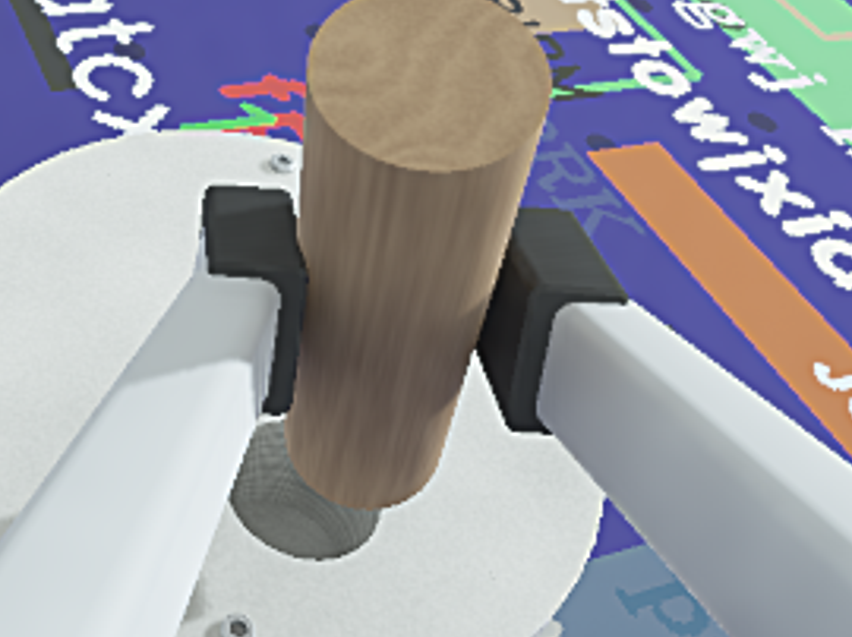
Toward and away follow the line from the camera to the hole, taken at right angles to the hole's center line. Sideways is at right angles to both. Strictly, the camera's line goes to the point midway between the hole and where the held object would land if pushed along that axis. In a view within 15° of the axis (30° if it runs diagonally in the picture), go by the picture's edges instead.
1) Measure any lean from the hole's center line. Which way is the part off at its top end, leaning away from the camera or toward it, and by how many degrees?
Toward the camera, 17°
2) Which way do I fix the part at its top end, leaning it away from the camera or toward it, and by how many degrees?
Away from the camera, 17°
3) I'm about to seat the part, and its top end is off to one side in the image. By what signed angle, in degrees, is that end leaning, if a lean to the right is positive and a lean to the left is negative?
-6°
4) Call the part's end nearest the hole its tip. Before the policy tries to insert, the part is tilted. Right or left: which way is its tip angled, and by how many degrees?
Right, 6 degrees
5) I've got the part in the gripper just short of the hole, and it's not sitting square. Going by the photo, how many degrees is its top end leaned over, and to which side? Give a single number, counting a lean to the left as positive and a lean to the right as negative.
6°
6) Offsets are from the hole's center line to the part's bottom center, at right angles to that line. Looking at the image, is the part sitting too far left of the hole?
No
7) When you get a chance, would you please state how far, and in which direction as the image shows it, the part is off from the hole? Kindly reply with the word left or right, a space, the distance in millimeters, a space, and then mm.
right 4.6 mm
